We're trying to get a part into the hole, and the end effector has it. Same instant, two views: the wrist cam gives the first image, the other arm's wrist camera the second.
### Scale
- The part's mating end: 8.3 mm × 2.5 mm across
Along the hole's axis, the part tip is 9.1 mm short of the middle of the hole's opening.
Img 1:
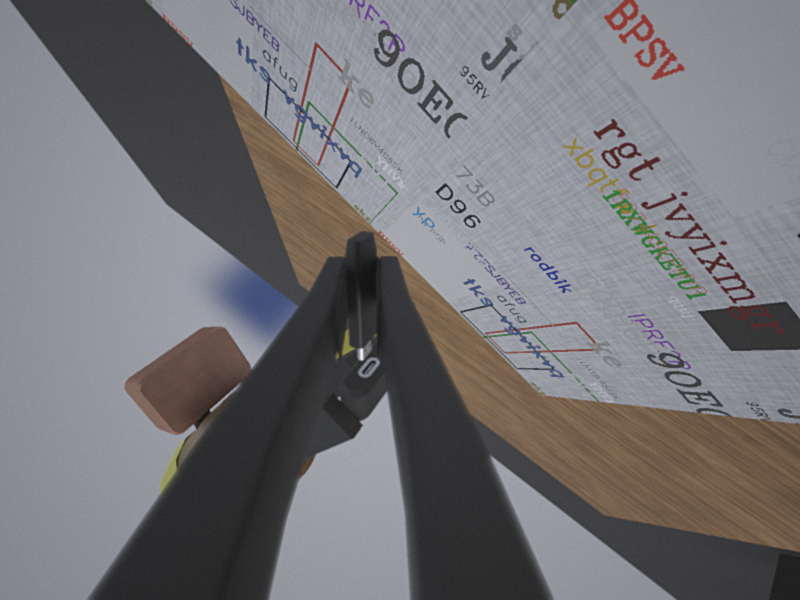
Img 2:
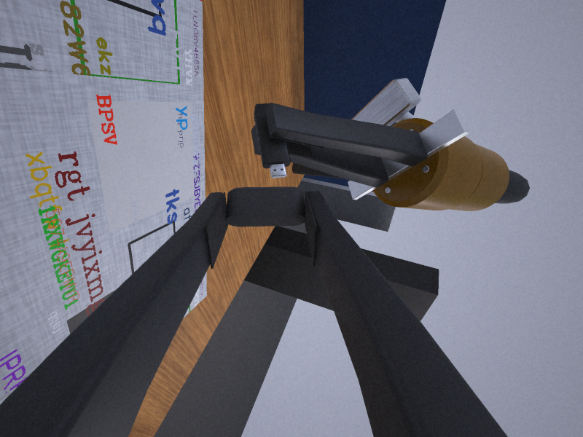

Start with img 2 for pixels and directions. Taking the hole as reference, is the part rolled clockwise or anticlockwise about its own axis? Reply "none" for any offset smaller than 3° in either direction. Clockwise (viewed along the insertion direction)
Anticlockwise
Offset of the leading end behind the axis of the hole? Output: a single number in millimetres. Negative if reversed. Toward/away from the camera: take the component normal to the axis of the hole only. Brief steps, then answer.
Img 2: leading end at (279, 176), hole at (274, 192)
Img 1: leading end at (364, 354), hole at (369, 367)
Let g be the gap along the axis, d the offset away from img 2's camera, and s the offset to the right in img 2
s ≈ 2.5 mm
In img 2 it looks 7.9 mm out along the axis: 0.86 g - 0.51 d + 0.01 s = 7.9
In img 1 it looks -1.5 mm across the axis (right is positive): 0.84 d - 0.54 s = -1.5
Solving: g = 9.1 mm, d = -0.2 mm
Answer: -0.2
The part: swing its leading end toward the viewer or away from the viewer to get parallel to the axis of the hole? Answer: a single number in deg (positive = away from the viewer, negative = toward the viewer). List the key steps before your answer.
Leading end at (279, 176)
30 mm back along its center line: (269, 128)
If it were straight, that would be at (278, 132)
The difference has a component of 3.9 px toward the viewer
At about 1.28 px/mm, that's 3.9 / 1.28 = 3.0 mm
Its tail end leans asin(3.0 / 30) = 6° that way, so its leading end points away from the viewer
Answer: -6
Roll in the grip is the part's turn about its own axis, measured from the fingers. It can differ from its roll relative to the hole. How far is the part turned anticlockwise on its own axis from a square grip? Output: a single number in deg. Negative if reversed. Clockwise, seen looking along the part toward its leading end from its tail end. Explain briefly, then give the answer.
Across its leading end, its midline runs from (271, 177) to (287, 176)
Square in the fingers, that would run from (272, 175) to (285, 177)
So it's rolled about 24° clockwise
Answer: -24
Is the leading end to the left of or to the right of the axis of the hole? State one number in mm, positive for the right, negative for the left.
2.5
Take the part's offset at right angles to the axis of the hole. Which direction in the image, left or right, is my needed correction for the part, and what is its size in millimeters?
Left, 2.5 mm
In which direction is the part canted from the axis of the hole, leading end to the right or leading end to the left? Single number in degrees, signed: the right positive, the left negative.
9
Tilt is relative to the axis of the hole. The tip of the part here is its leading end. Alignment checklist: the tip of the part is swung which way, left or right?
right
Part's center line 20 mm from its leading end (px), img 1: (363, 306)
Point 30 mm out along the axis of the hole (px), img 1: (367, 307)
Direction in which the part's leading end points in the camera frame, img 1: [-0.01, 0.90, 0.43]
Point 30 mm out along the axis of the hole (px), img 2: (274, 145)
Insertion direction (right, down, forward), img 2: [0.03, 0.89, -0.45]
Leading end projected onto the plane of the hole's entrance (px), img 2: (279, 192)
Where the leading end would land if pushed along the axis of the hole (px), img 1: (365, 371)
